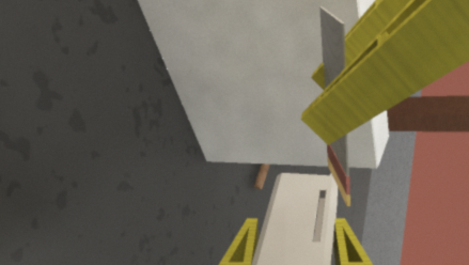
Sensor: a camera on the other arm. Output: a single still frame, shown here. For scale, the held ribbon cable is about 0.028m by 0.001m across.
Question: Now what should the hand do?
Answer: Swing the held ribbon cable's tail end 5° right and 5° towards the camera, pivoting on its tip. Turn it 16° clockwise, as seen from its tail end. Shift the held ribbon cable 5.7 mm left and 0.6 mm away from the camera. Then guide it straight in.

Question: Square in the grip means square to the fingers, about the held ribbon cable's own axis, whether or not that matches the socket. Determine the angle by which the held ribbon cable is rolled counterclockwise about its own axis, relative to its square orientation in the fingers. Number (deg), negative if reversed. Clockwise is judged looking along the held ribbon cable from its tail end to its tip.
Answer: 16
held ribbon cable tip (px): [338, 184]
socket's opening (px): [319, 213]
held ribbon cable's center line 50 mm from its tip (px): [331, 17]
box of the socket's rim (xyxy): [312, 189, 325, 241]
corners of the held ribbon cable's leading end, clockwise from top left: [328, 165], [330, 165], [350, 205], [346, 206]
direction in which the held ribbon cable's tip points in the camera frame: [0.09, 0.83, 0.55]
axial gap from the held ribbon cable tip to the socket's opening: 12.8 mm
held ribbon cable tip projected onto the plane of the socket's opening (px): [336, 215]
